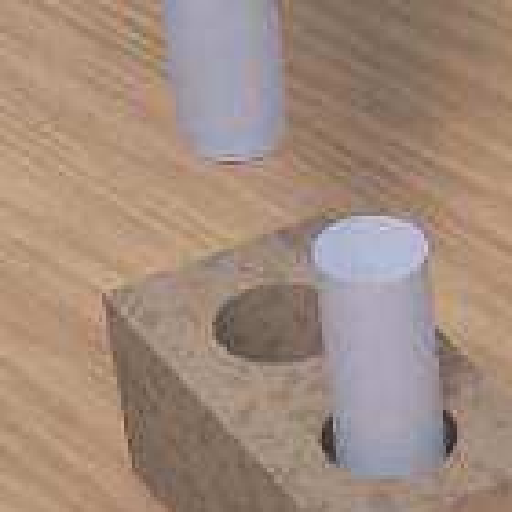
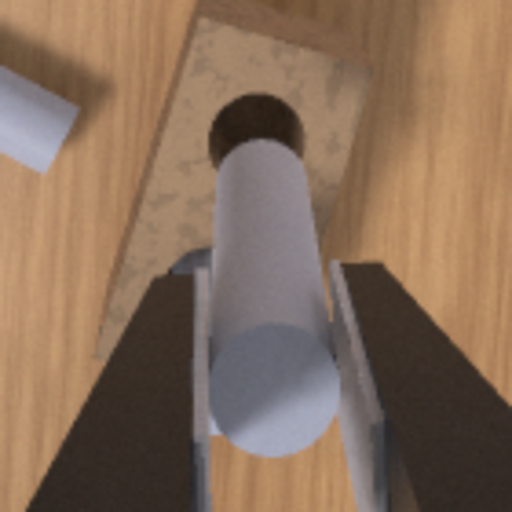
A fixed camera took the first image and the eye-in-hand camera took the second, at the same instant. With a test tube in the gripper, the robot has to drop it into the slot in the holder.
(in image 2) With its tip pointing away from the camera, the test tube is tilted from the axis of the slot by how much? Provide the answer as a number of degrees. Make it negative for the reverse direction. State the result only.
-2.0
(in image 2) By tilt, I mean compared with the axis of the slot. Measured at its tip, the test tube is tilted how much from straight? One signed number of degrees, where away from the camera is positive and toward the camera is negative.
-2.0°
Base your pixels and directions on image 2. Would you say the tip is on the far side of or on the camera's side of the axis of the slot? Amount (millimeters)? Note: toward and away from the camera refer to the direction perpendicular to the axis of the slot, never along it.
4 mm to the camera's side
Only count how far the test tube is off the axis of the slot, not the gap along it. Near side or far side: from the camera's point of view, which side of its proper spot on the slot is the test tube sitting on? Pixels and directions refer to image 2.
Near side
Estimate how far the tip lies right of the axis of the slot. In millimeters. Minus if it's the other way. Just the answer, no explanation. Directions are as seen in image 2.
0
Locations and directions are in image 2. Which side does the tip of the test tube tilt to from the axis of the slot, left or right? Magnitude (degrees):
1.9 degrees right
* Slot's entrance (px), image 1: (280, 323)
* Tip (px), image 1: (234, 133)
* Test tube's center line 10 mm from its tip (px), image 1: (227, 74)
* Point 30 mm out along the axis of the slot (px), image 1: (258, 151)
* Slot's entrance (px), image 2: (256, 142)
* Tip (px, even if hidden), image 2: (261, 183)
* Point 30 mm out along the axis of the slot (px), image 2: (265, 200)
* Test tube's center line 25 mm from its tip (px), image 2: (265, 252)
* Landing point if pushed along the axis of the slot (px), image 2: (252, 124)
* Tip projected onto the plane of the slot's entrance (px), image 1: (258, 316)
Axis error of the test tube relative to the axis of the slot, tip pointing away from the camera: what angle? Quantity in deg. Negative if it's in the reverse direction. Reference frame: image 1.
2.8
